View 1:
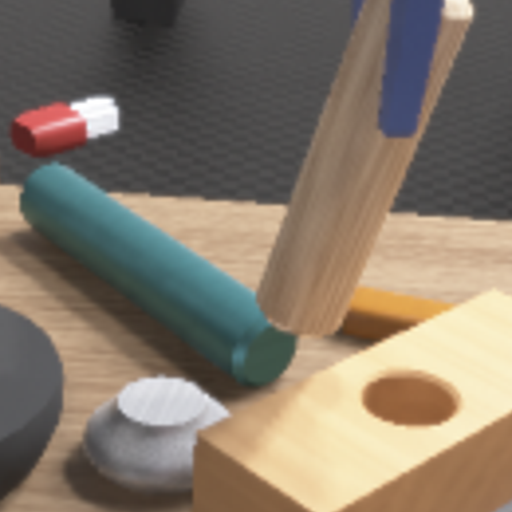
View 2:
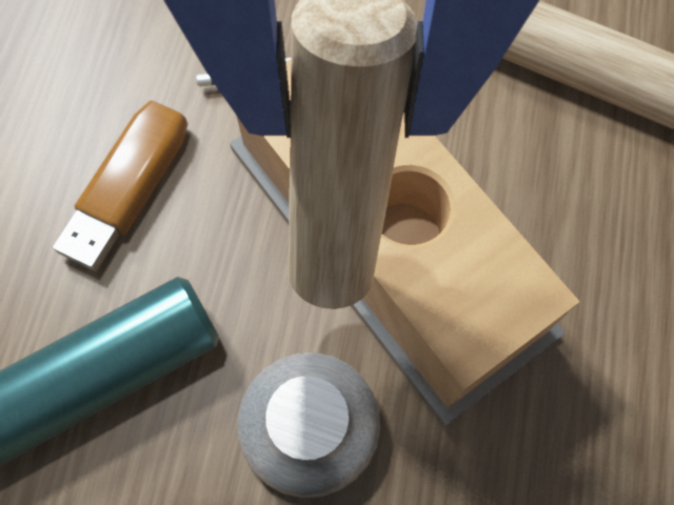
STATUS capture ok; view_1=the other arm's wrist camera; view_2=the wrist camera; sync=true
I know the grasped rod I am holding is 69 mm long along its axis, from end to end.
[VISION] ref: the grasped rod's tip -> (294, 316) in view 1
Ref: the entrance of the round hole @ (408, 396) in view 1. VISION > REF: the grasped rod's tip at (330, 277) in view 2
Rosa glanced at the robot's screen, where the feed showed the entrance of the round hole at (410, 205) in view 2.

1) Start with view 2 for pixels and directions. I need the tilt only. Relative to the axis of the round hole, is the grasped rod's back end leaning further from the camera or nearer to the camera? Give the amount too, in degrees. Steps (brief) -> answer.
If it were straight, the grasped rod would be seen about 18° from end-on
It's seen about 33° from end-on
Its back end leans 33 - 18 = 15° further from the camera, so its tip points nearer to the camera
Answer: Further, 15°
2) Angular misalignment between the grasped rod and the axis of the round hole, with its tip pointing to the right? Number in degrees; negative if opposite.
-2
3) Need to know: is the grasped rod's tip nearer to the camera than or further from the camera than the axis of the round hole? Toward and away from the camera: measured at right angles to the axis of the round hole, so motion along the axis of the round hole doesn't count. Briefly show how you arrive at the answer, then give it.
View 2: tip at (330, 277), round hole at (410, 205)
View 1: tip at (294, 316), round hole at (408, 396)
Let g be the gap along the axis, d the offset away from view 2's camera, and s the offset to the right in view 2
s ≈ -15.7 mm
In view 2 it looks -18.5 mm out along the axis: 0.41 g + 0.91 d + 0.1 s = -18.5
In view 1 it looks 12.7 mm out along the axis: 0.85 g + 0.1 d - 0.52 s = 12.7
Solving: g = 7.9 mm, d = -22.2 mm
Answer: Nearer
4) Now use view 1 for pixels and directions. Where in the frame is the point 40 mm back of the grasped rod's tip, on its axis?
(366, 137)
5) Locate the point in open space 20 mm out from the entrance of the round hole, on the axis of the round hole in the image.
(422, 306)
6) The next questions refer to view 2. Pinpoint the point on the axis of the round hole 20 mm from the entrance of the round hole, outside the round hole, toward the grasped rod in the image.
(419, 166)
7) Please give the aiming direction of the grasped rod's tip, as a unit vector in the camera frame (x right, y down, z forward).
[-0.06, 0.57, 0.82]
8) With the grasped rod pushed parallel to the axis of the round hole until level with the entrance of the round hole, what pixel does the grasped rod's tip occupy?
(330, 288)
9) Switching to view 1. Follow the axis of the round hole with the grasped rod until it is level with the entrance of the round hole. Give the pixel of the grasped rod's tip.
(292, 350)
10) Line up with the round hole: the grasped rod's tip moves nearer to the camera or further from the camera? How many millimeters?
Nearer, 12.9 mm
